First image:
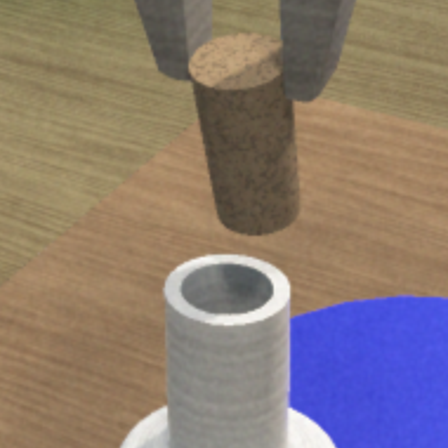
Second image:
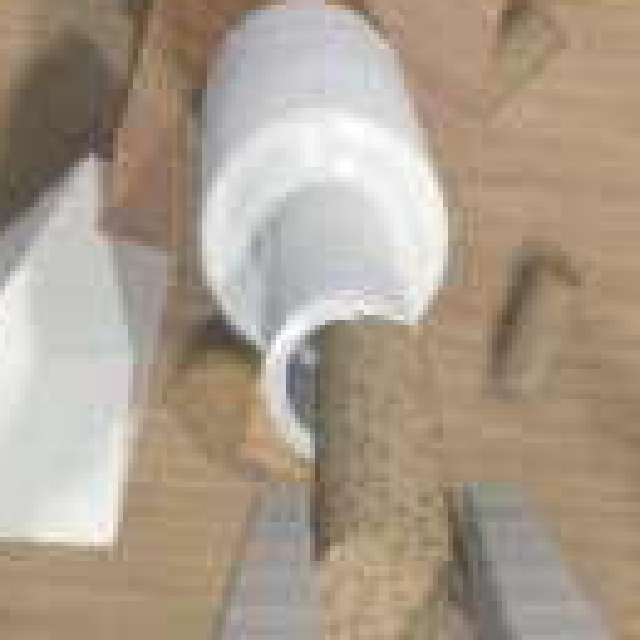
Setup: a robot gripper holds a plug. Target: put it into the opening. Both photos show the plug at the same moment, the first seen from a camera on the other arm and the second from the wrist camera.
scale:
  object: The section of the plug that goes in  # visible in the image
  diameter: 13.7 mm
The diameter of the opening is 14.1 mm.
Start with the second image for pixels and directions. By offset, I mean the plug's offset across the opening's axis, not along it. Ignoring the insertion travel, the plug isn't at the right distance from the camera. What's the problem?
It's too close to the camera.
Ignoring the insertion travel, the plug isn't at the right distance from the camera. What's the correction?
Move it farther from the camera.
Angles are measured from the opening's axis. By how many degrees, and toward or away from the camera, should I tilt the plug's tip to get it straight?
8.1 degrees, away from the camera.
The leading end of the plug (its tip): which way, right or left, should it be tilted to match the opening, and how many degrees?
Left, 4.7°
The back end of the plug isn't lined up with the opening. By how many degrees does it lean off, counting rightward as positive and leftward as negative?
-4.7°
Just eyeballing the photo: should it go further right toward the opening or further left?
It should go further left.
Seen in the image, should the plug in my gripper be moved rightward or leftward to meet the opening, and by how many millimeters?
Leftward, 3.5 mm
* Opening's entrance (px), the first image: (227, 288)
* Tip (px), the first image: (259, 208)
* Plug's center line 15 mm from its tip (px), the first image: (248, 128)
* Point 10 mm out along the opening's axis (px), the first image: (226, 231)
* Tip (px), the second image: (373, 369)
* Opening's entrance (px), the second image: (344, 381)
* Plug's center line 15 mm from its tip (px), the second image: (381, 487)
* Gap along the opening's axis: 10.3 mm
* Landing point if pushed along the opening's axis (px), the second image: (363, 315)
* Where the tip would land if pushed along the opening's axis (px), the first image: (258, 266)
